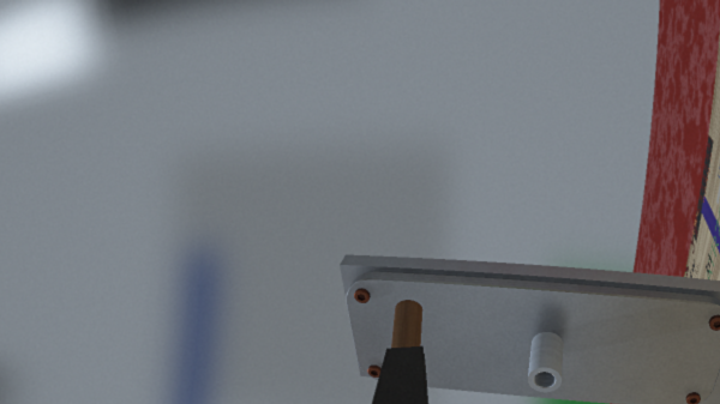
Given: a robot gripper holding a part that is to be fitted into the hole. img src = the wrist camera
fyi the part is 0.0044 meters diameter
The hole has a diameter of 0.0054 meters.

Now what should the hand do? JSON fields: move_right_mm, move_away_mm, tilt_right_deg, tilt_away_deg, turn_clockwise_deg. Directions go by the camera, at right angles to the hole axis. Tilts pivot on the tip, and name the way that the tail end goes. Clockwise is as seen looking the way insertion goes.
{"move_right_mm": 28.6, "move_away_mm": 44.4, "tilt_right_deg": -10, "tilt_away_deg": -8, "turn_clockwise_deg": 0}
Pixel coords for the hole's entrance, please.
x=544, y=380
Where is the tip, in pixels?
x=408, y=309
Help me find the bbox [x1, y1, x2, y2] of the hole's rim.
[534, 372, 555, 387]
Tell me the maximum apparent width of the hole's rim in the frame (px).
21 px
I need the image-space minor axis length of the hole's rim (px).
15 px
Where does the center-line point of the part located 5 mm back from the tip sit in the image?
x=407, y=332
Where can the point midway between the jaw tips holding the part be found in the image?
x=410, y=390
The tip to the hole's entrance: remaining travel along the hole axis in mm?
36.8 mm
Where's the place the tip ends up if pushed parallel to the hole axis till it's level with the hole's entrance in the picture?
x=448, y=205
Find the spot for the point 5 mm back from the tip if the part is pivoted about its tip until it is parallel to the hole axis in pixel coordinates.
x=401, y=329
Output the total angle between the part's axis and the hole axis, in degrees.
13°
